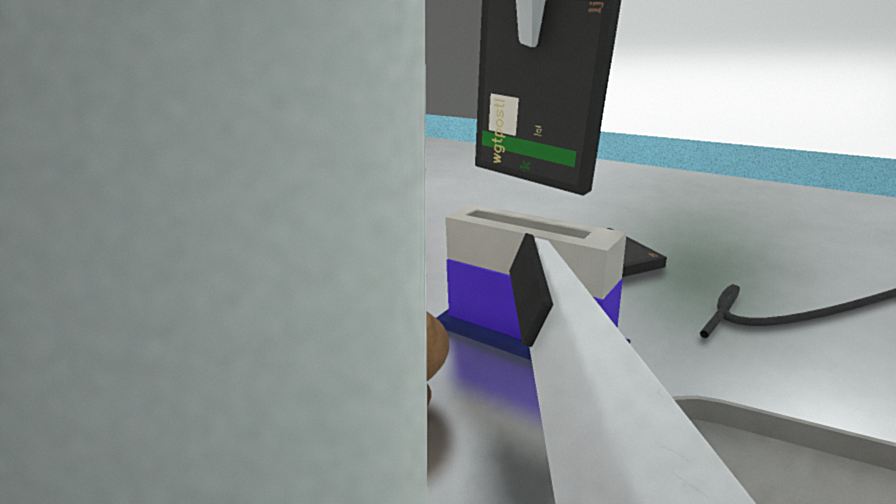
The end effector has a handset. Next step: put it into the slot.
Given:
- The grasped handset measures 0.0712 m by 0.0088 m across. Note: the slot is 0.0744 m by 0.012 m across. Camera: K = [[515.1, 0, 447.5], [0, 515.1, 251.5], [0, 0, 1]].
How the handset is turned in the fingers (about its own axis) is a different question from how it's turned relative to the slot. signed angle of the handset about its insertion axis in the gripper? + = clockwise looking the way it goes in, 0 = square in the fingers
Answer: -21°
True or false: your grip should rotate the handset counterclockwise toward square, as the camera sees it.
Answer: False
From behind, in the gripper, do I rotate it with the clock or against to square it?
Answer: with
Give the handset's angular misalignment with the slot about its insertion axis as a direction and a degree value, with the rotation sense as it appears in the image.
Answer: clockwise 4 deg
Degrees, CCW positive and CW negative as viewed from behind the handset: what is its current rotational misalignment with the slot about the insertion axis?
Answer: -4°
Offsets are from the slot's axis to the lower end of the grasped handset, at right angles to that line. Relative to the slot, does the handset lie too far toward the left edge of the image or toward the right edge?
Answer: It lies too far toward the right edge.
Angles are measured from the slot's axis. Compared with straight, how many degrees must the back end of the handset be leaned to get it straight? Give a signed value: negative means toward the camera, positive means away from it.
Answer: +4°
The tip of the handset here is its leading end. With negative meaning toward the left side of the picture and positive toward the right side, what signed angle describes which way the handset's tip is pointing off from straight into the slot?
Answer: -4°
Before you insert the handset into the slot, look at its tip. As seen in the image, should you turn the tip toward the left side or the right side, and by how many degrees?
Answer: The right side, 4 degrees
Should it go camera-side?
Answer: Yes.
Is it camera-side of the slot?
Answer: No.
